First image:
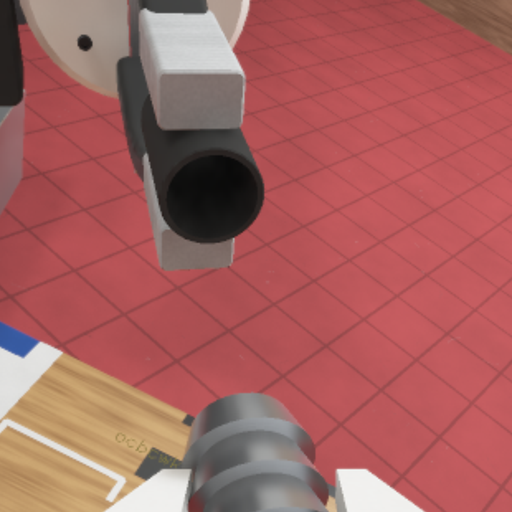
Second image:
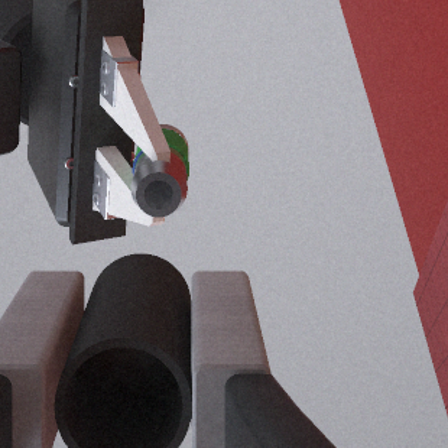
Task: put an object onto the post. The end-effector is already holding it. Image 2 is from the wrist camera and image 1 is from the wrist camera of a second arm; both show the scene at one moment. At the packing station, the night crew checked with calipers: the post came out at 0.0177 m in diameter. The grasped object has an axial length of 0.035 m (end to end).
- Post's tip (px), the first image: x=240, y=429
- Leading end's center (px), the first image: x=212, y=198
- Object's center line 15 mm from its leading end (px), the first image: x=200, y=162
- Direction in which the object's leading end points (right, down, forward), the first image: [0.22, 0.69, -0.69]
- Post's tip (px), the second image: x=158, y=194
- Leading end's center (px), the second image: x=140, y=303
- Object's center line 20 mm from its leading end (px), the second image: x=132, y=353
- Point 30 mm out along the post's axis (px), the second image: x=155, y=231
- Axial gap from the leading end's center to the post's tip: 59.5 mm
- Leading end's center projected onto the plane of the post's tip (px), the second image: x=152, y=208
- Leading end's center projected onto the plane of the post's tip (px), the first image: x=272, y=416
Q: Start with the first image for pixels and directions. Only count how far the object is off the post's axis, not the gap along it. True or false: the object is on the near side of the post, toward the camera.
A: True
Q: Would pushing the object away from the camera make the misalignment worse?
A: No
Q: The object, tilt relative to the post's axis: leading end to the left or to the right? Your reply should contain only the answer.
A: Right
